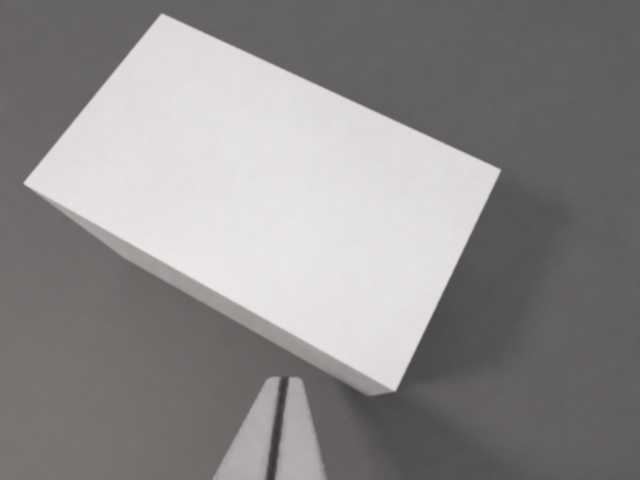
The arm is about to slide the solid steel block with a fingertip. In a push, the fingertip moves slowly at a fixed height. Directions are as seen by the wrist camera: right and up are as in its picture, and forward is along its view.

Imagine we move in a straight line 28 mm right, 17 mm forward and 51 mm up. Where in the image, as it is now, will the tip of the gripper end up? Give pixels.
(382, 194)

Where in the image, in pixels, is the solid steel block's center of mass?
(274, 223)

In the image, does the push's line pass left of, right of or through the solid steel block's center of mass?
Right of it

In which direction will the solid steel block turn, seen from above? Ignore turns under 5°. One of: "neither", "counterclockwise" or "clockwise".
counterclockwise

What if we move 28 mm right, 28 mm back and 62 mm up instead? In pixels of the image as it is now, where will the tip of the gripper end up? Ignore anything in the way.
(411, 120)

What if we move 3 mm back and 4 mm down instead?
(284, 400)

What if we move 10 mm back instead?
(281, 395)

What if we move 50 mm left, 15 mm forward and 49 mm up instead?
(117, 199)
